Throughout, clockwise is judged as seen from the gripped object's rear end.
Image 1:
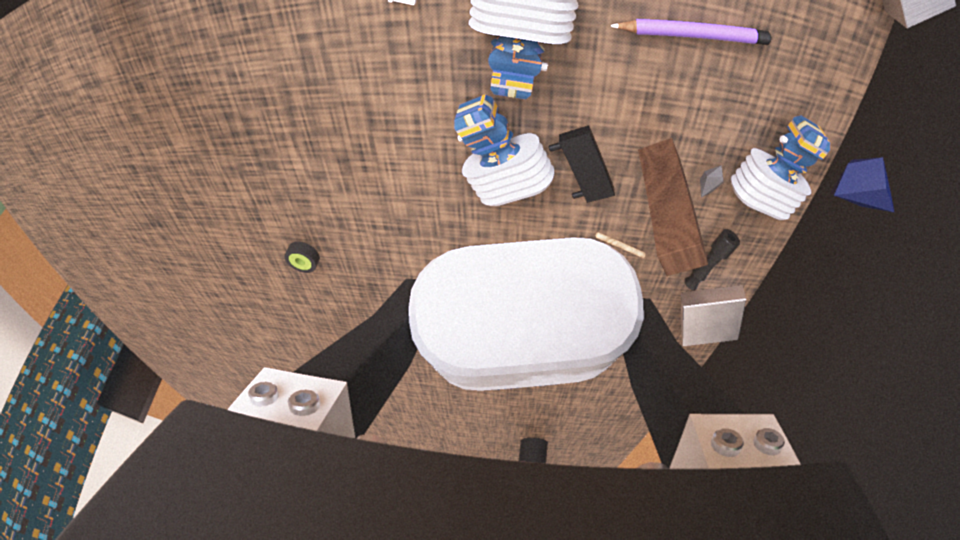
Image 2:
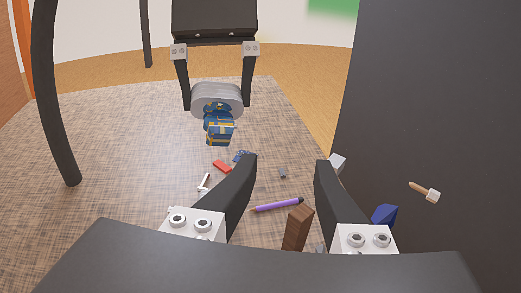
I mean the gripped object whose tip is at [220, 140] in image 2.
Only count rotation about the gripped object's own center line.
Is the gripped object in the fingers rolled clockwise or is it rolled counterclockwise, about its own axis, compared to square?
Counterclockwise
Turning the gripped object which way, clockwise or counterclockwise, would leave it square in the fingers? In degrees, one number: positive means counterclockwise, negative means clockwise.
-10
